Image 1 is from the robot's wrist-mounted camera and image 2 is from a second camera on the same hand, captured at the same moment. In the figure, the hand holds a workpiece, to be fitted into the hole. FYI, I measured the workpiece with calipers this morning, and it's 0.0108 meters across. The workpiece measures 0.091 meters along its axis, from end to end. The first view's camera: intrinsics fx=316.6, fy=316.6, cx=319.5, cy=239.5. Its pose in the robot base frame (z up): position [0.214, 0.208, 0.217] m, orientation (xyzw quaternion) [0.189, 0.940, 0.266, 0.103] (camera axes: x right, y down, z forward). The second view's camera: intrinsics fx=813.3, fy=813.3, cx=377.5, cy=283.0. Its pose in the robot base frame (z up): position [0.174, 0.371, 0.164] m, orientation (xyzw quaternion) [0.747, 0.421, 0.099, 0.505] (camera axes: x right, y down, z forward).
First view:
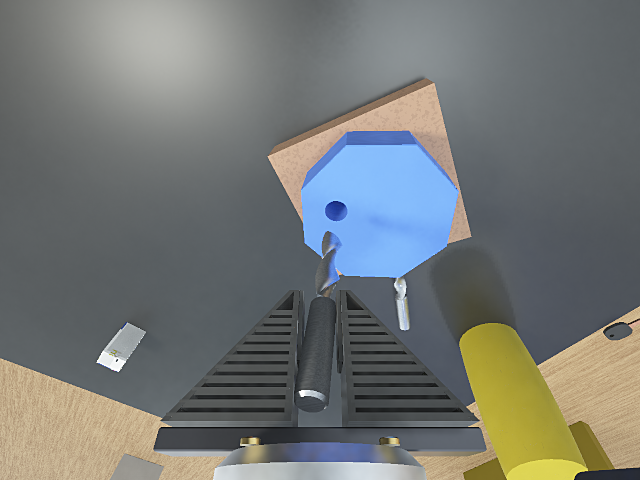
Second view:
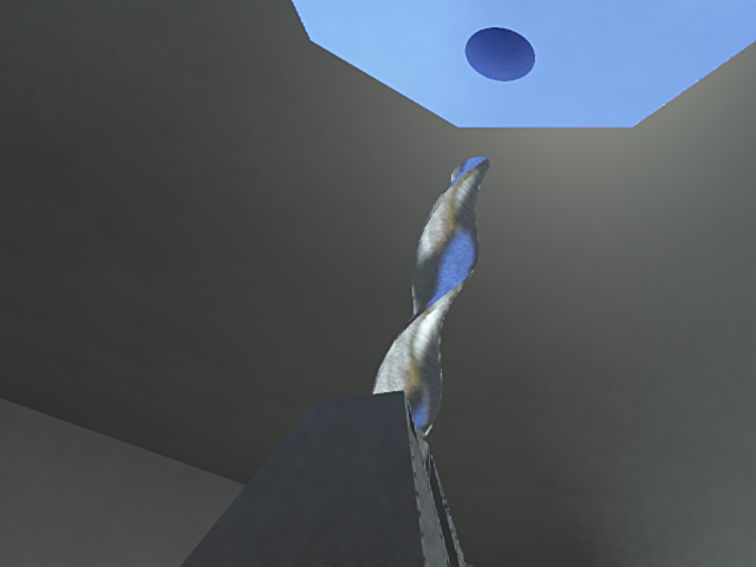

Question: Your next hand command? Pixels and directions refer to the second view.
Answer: It's lined up and straight, so guide it straight in.
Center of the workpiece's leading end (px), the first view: (333, 237)
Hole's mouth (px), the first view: (336, 211)
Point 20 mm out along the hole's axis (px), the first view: (334, 227)
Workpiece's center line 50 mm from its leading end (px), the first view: (323, 304)
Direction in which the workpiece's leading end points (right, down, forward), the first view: [0.11, -0.54, 0.84]
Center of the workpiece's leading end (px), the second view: (470, 171)
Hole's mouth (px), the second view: (499, 55)
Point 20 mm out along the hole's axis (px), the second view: (477, 131)
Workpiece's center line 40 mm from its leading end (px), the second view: (413, 371)
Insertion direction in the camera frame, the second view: [0.28, -0.84, 0.47]
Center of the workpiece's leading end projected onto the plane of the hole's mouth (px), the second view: (503, 55)
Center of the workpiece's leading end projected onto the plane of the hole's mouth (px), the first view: (335, 212)
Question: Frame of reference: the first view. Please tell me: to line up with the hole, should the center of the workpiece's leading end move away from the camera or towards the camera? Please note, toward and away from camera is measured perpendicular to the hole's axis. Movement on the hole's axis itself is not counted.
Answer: Towards
